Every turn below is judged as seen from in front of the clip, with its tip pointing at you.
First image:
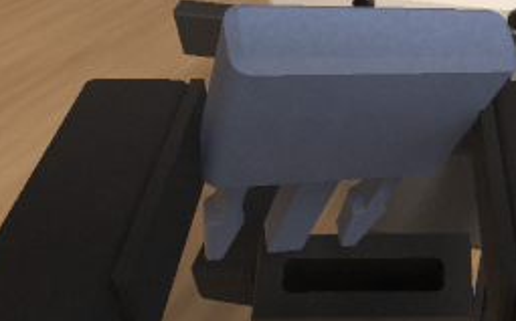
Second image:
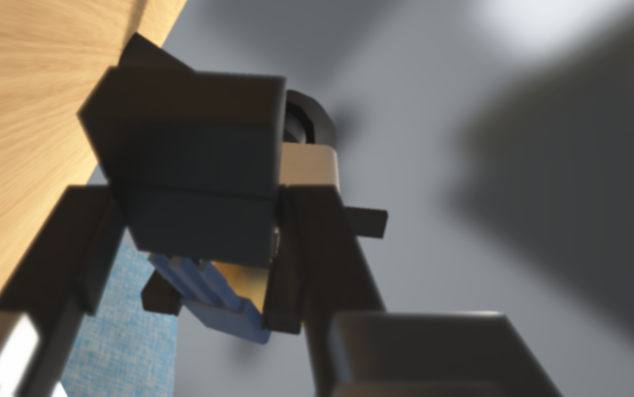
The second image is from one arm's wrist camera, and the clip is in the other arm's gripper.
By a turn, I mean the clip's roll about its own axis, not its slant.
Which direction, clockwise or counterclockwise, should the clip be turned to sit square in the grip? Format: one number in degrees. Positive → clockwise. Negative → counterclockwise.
-13.3
